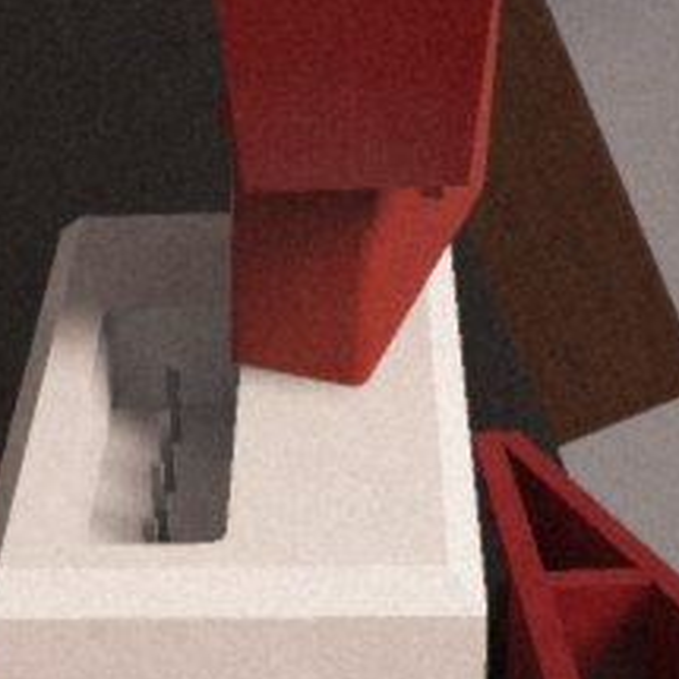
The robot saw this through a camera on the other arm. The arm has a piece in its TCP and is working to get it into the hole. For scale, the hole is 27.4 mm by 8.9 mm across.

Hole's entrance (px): (159, 415)
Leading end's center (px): (363, 269)
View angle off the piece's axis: 60°
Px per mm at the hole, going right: 17.4
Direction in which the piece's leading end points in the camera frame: [0.02, 0.79, 0.61]
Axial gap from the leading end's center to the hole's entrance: 1 mm
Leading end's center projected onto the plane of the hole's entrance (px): (364, 286)
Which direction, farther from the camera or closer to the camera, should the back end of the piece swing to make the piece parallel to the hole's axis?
Farther
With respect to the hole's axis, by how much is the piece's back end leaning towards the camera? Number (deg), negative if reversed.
4
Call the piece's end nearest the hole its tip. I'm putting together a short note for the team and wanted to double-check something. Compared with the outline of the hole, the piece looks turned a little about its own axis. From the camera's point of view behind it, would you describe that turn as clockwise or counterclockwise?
Clockwise
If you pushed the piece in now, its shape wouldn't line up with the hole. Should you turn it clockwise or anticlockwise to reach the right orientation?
Turn it anticlockwise.
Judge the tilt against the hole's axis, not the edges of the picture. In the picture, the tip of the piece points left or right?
left
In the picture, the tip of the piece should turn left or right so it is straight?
right
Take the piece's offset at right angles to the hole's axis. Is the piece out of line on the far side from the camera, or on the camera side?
On the far side from the camera, 16 mm.
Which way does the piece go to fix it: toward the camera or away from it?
Toward the camera, 16 mm.
